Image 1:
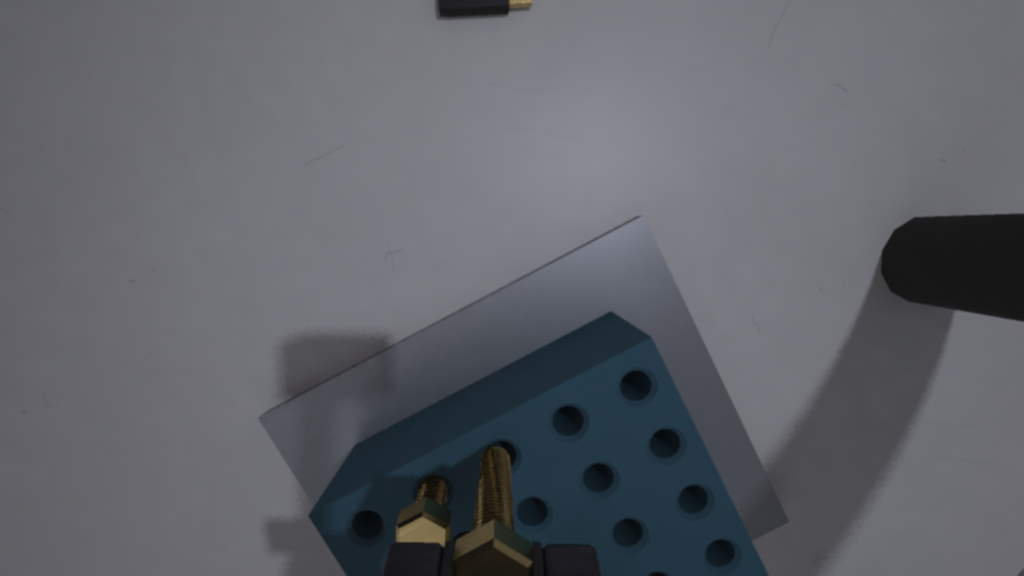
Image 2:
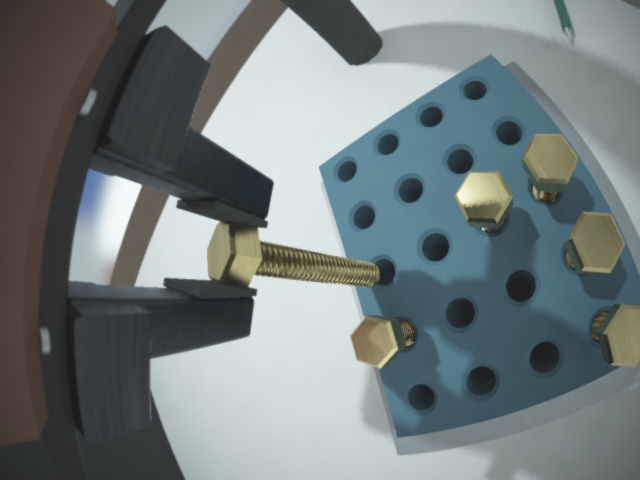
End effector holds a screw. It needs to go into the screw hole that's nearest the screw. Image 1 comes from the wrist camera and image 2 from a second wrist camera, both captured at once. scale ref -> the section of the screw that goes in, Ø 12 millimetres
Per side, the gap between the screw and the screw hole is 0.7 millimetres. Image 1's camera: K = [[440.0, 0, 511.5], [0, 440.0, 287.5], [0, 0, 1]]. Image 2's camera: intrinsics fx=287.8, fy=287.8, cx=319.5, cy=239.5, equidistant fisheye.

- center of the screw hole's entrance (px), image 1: (500, 458)
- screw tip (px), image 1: (495, 460)
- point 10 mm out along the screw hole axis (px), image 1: (501, 470)
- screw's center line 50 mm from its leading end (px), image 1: (493, 526)
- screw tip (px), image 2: (369, 274)
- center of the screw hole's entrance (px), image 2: (381, 272)
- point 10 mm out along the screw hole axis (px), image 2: (371, 270)
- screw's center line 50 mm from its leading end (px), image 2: (285, 262)
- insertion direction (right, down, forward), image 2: [0.62, 0.19, 0.76]
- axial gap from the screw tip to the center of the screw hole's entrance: 7 mm
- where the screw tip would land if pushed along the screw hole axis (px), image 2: (376, 276)
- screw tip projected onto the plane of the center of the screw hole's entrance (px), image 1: (495, 452)

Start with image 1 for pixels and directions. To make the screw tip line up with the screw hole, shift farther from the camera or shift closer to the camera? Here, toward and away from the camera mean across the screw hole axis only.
farther

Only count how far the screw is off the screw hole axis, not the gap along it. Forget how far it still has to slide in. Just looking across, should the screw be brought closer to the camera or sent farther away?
farther away

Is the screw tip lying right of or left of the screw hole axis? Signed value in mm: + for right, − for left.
-2

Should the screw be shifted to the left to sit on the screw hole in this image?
No

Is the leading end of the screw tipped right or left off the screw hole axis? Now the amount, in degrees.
right, 1 deg

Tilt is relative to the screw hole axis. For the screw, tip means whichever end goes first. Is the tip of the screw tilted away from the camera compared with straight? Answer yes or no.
yes

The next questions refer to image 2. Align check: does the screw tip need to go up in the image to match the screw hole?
yes

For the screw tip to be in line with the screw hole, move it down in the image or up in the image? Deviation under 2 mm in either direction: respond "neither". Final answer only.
up
